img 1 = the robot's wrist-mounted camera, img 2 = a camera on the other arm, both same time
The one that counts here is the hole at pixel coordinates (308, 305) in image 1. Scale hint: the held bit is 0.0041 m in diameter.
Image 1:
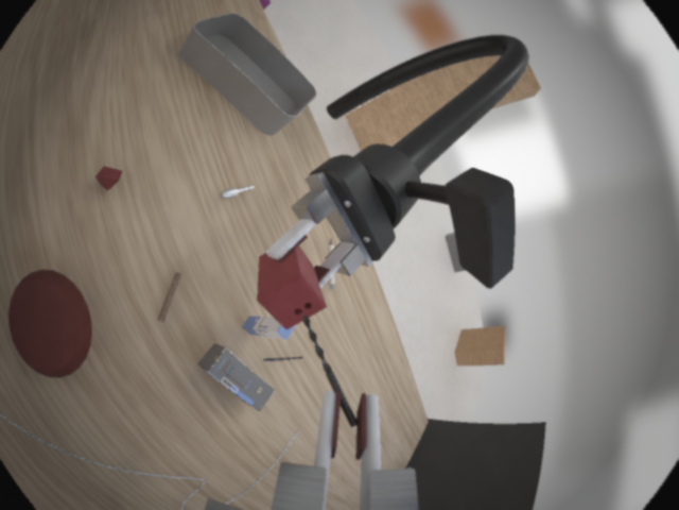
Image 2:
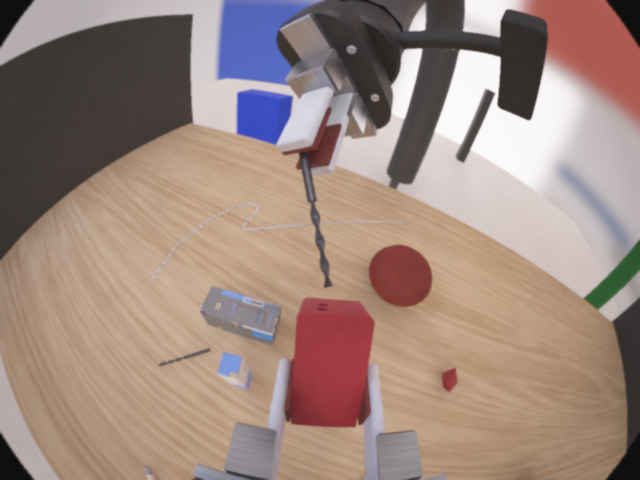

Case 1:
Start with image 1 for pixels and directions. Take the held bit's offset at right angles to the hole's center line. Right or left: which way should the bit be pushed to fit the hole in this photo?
It should be pushed to the right.
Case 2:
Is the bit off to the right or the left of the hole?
It's off to the left.
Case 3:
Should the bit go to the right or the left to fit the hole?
It should go to the right.
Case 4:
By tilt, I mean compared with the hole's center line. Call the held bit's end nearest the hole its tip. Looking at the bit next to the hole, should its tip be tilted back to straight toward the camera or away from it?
Its tip should be tilted back away from the camera.
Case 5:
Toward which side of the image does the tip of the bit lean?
Left
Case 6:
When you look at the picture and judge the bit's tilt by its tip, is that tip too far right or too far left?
The tip is too far left.
